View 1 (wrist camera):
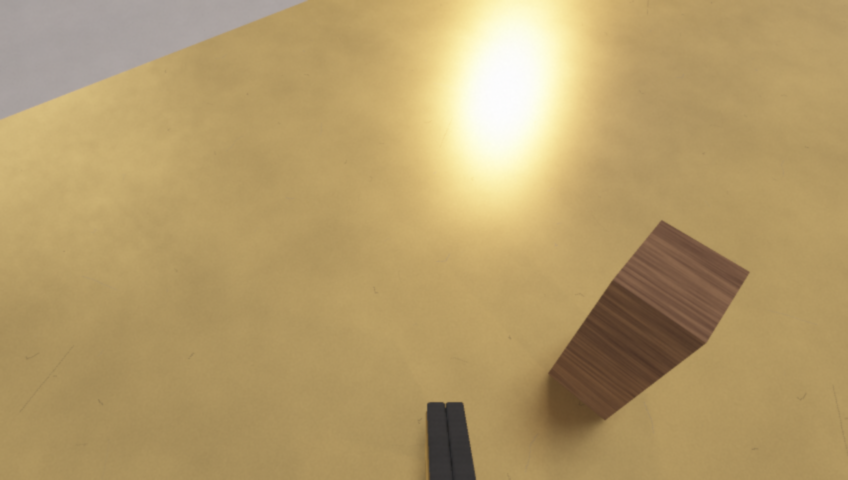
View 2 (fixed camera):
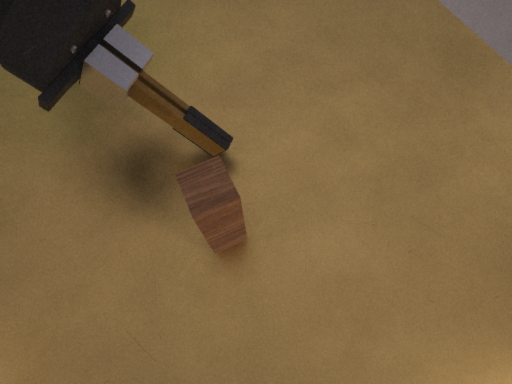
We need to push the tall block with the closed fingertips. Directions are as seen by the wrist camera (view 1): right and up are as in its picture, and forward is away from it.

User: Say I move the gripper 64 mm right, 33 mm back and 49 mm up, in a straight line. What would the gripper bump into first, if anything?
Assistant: The tall block
